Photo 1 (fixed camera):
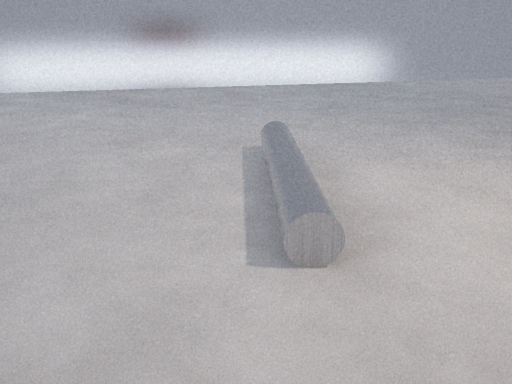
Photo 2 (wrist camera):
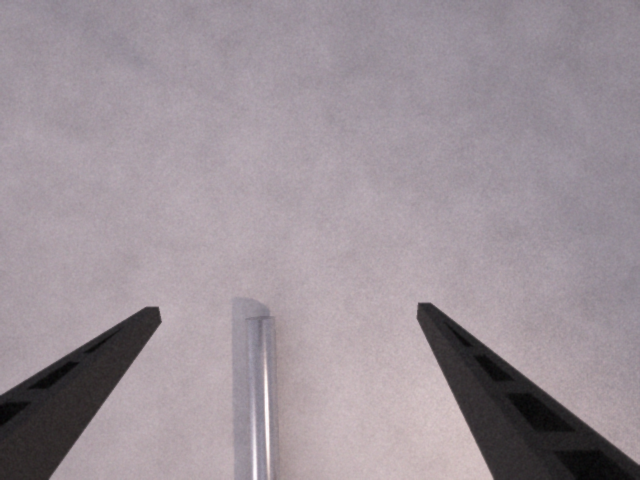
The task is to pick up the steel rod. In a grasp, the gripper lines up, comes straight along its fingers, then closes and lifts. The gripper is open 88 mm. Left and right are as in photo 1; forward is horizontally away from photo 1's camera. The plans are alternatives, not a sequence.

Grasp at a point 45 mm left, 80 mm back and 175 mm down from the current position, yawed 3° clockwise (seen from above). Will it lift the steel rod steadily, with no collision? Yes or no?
No

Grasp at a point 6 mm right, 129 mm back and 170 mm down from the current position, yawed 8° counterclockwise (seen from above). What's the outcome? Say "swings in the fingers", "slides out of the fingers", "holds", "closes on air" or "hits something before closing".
hits something before closing
